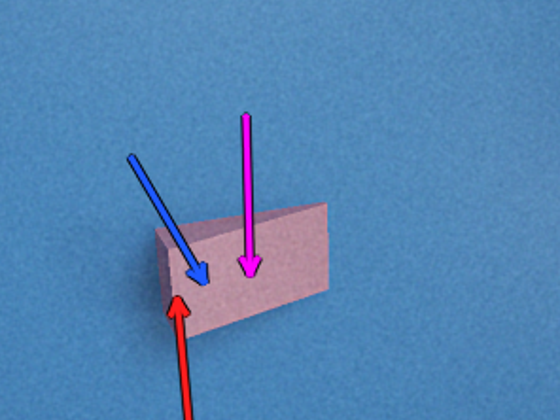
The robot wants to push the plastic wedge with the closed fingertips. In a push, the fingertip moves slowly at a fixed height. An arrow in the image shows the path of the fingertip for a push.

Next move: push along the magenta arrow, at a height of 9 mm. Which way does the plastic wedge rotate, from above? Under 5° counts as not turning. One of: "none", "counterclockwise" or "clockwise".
clockwise
